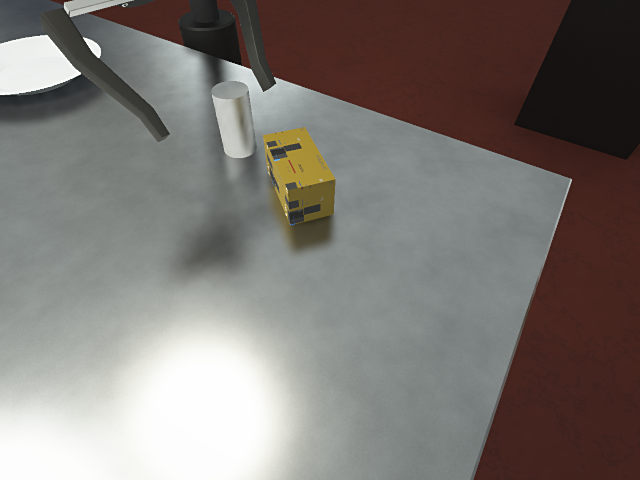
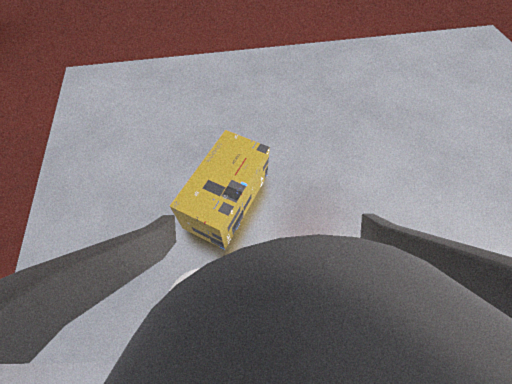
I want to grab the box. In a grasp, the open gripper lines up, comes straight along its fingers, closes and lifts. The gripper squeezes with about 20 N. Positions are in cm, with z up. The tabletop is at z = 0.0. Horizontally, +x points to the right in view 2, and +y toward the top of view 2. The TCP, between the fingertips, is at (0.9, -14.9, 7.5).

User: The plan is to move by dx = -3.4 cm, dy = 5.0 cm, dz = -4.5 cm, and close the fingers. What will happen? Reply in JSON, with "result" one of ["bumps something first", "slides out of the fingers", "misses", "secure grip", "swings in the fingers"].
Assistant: {"result": "secure grip"}

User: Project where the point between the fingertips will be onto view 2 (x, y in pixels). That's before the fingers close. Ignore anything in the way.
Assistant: (221, 191)

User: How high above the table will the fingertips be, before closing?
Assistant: 3.0 cm

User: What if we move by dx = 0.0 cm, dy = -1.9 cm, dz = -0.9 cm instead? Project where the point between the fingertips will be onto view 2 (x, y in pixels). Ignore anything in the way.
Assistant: (268, 267)

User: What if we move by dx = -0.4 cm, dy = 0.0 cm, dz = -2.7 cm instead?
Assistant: (260, 244)

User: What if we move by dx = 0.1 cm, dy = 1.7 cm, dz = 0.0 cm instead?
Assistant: (270, 201)

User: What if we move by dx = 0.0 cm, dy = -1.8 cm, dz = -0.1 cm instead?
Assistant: (269, 261)
